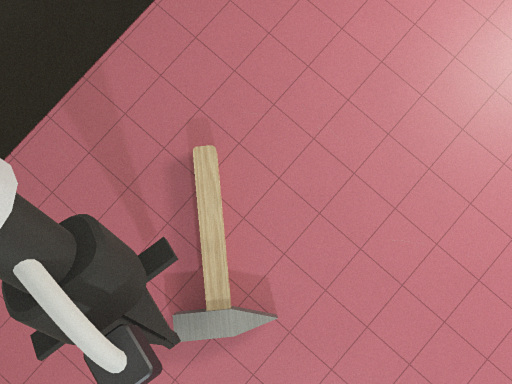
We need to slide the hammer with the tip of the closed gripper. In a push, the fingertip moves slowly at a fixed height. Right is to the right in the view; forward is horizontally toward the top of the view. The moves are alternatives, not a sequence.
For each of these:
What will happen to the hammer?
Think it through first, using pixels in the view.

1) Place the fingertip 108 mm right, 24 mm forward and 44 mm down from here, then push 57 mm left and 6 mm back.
Center of mass: (216, 313)
Path: (290, 308) to (233, 313)
Looking along the push, its line passes 2 mm left of the center of mass.
The fingertip meets that side 74° from head-on, so it slides along it, and the force ends up left of the center of mass.
That turns it clockwise.
Answer: It slides, and turns clockwise by about 10° (seen from above).

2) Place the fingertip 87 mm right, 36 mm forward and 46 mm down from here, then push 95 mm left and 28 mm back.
Center of mass: (216, 313)
Path: (268, 295) to (173, 324)
Looking along the push, its line passes 1 mm right of the center of mass.
The fingertip meets that side 63° from head-on, so it slides along it, and the force ends up right of the center of mass.
That turns it counterclockwise.
Answer: It slides, and turns counterclockwise by about 45° (seen from above).
